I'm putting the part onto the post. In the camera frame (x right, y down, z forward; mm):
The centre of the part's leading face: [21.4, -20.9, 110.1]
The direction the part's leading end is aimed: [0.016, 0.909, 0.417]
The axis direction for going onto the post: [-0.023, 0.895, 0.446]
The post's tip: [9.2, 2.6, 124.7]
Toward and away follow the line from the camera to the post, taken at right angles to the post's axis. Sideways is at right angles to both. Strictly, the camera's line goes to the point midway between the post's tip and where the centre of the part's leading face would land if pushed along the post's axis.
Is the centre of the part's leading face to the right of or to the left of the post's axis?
right
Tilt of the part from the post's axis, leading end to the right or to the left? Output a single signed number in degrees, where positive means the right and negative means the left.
3
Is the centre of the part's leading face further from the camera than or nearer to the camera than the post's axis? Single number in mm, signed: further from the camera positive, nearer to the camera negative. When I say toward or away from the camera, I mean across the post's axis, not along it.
-0.8
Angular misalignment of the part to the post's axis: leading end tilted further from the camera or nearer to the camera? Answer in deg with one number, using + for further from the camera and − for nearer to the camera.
-1
